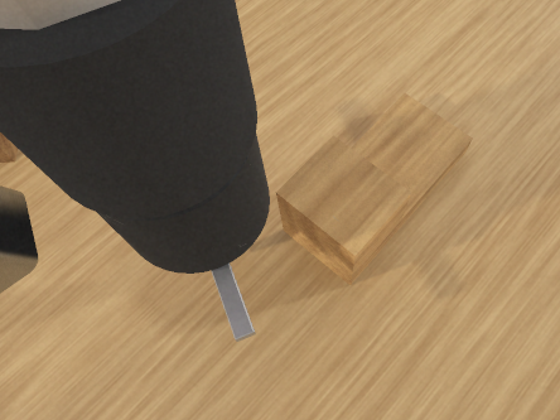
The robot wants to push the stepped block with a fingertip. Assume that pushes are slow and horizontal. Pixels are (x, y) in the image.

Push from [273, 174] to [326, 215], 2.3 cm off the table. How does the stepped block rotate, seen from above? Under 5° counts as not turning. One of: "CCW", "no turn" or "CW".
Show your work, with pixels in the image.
In the image, it goes mostly right.
The center of mass is at [364, 193].
The push's line passes below the center of mass.
Pushing right, below the center of mass, turns it counterclockwise.
Answer: CCW
